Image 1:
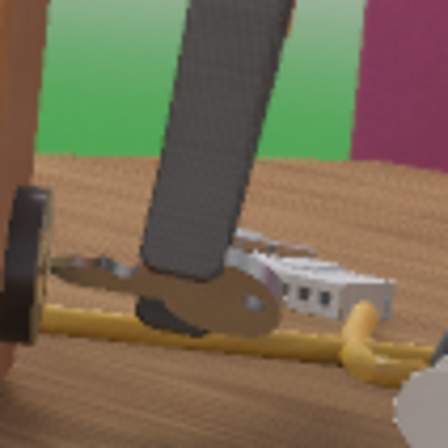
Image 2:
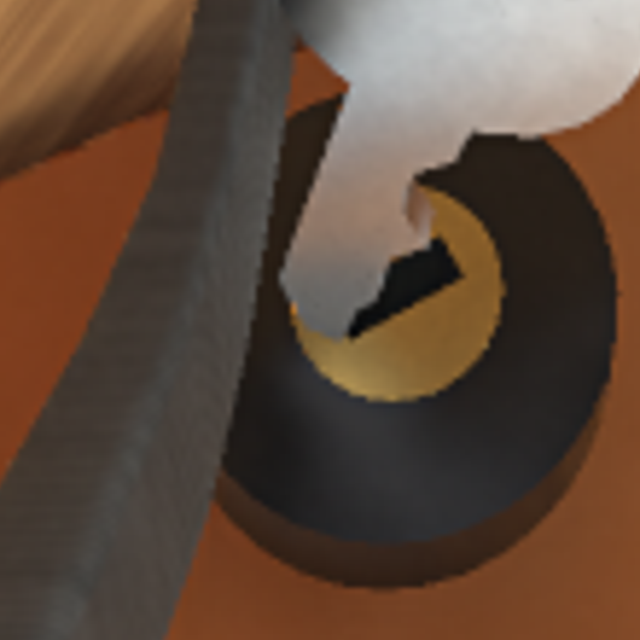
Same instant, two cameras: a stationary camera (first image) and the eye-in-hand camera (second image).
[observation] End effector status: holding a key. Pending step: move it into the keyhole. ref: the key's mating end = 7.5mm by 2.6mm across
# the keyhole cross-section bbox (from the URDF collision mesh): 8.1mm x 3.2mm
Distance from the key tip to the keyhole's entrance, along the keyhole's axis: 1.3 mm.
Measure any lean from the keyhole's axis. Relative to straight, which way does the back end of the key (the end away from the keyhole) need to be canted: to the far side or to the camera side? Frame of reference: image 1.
Far side
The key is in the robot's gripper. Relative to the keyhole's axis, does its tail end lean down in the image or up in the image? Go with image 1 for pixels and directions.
down
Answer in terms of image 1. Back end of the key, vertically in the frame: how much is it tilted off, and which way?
1.6°, down
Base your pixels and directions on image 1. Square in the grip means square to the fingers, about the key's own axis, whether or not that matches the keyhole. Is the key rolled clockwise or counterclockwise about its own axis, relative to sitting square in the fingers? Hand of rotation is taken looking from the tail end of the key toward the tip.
clockwise
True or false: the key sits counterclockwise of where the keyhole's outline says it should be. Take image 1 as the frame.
False.
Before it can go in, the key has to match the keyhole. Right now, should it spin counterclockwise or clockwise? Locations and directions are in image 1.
counterclockwise
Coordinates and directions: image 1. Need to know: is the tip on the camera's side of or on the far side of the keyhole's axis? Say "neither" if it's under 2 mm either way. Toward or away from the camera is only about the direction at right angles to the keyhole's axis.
far side
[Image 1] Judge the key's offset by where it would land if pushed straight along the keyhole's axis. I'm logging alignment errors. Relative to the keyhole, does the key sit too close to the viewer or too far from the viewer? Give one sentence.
It sits too far from the viewer.
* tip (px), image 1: (52, 264)
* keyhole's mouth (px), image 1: (42, 267)
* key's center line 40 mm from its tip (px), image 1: (272, 298)
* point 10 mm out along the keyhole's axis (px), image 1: (99, 274)
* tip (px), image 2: (329, 316)
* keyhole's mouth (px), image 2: (397, 286)
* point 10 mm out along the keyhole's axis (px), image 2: (399, 195)
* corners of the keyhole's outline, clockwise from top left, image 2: (328, 295), (441, 235), (464, 278), (350, 341)
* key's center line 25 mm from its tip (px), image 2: (443, 25)
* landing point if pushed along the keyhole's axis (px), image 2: (329, 327)
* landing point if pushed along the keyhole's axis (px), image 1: (45, 263)
